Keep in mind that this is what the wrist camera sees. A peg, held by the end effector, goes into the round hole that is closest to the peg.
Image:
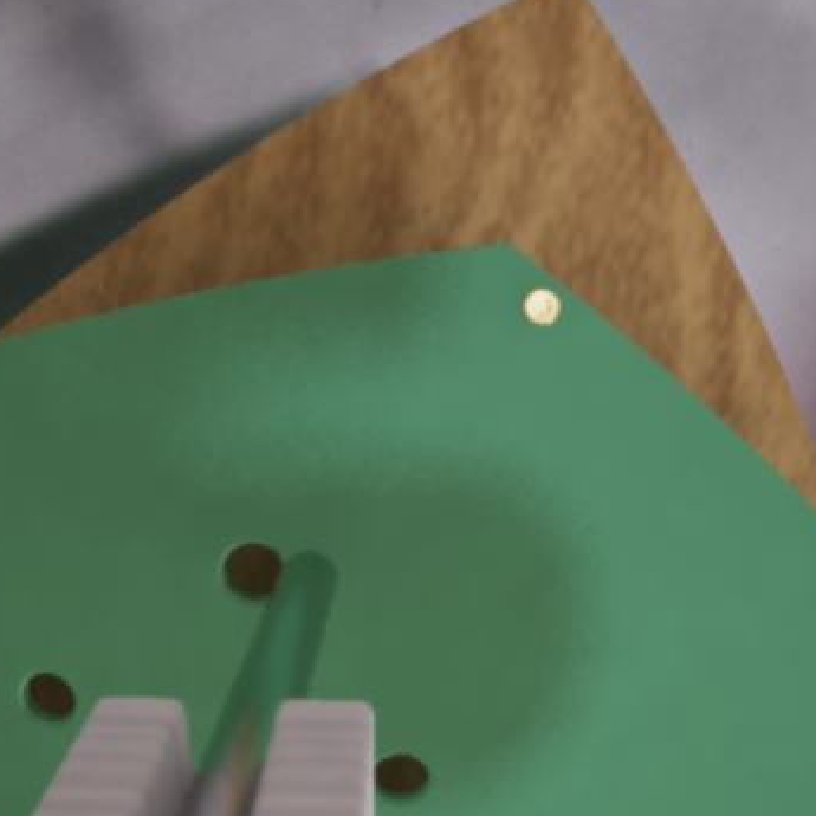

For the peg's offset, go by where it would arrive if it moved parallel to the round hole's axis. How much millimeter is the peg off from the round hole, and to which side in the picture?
8.8 mm to the right

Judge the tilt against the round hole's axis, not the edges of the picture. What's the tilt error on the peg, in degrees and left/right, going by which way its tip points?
2° right

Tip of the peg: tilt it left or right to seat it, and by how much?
Left by 2°

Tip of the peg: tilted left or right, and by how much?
Right by 2°

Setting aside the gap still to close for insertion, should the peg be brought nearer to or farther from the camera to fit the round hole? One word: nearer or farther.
farther
